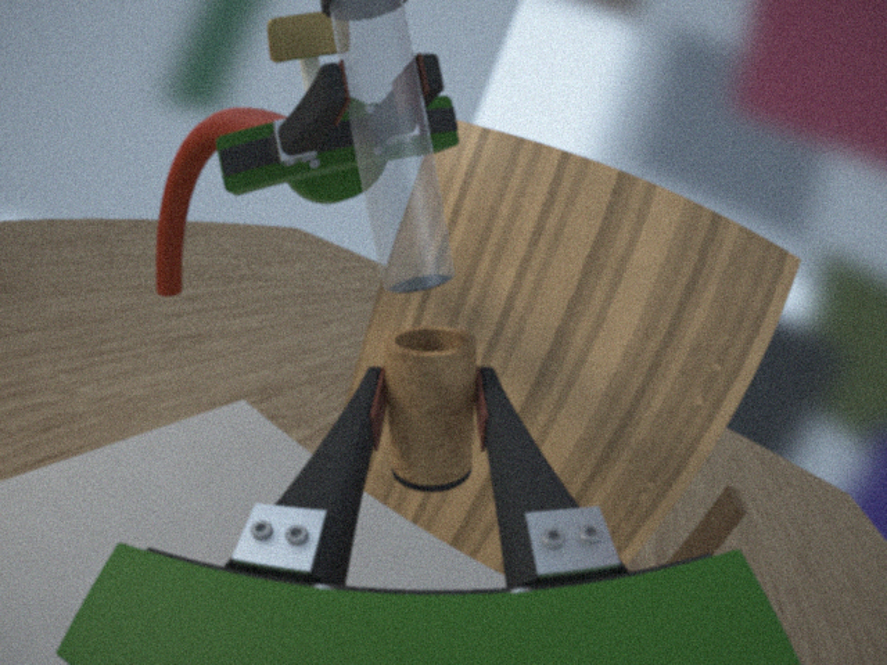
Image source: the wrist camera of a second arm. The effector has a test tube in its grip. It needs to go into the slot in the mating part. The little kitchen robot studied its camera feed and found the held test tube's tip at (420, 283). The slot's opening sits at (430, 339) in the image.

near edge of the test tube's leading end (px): (419, 291)
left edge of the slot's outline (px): (394, 339)
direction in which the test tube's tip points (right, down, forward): [0.18, 0.92, 0.35]
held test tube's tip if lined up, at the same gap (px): (430, 281)
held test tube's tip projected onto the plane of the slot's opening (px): (420, 343)
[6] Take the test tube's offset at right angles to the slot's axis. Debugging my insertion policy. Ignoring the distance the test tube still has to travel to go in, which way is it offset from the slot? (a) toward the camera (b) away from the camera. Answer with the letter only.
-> a
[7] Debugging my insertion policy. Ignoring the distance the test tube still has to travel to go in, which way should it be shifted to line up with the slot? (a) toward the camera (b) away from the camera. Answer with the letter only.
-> b
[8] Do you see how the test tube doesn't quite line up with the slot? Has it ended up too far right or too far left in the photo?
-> It's ended up too far left.
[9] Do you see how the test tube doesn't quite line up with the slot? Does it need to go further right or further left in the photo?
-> It needs to go further right.
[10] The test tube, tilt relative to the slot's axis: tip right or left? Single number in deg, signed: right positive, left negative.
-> 10
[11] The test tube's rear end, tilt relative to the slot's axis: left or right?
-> left
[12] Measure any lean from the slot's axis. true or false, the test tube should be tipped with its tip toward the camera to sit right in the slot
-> true
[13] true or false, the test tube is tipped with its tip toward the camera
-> false
